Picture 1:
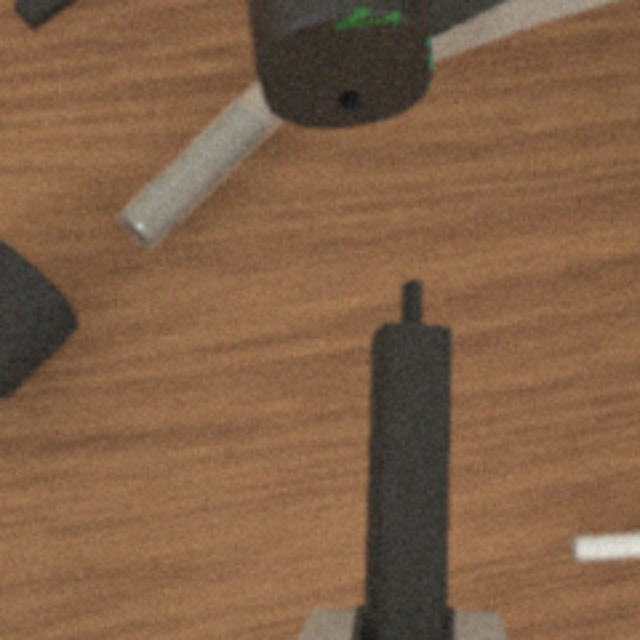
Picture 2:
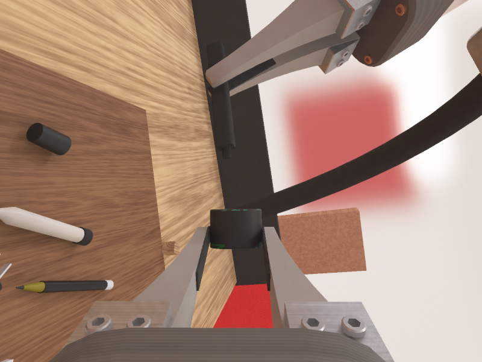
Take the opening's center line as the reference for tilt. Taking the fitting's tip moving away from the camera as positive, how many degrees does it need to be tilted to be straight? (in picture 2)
10°
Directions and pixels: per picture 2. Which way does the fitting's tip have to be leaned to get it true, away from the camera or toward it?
Away
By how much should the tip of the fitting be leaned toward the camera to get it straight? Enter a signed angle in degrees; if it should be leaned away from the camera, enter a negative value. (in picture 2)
-10°
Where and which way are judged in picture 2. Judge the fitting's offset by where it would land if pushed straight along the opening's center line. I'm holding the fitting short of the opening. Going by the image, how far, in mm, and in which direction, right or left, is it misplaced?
2 mm, right
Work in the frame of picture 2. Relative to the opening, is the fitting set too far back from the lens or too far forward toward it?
Too far forward toward the lens, 3 mm.
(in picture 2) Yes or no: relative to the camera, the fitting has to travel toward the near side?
No
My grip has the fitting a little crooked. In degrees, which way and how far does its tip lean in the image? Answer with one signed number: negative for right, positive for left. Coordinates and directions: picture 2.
-5°
